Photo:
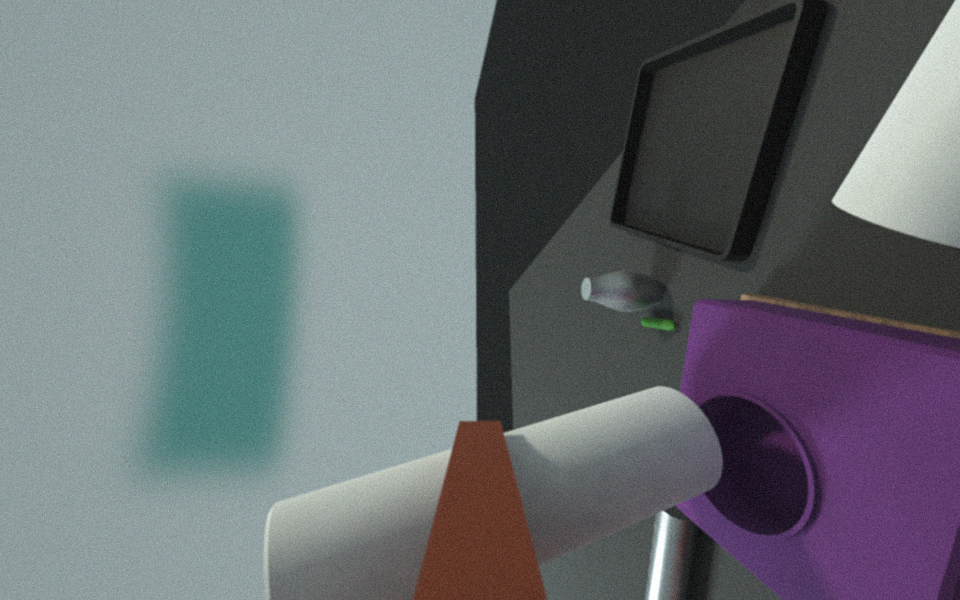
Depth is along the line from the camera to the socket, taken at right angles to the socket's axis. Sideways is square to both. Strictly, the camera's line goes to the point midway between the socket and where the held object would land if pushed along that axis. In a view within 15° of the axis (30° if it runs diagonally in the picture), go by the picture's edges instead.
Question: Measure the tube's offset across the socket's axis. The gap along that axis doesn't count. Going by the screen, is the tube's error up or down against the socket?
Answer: The error is up on the screen.

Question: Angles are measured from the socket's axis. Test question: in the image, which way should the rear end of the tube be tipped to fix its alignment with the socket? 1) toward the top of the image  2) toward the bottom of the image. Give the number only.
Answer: 1

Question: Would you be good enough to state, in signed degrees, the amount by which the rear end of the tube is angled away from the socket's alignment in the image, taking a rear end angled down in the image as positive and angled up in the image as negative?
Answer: +11°

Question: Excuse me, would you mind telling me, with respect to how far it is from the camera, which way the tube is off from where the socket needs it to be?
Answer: Too far from the camera

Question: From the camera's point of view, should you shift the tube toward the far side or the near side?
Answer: The near side

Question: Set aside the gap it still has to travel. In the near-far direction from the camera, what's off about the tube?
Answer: It's too far from the camera.
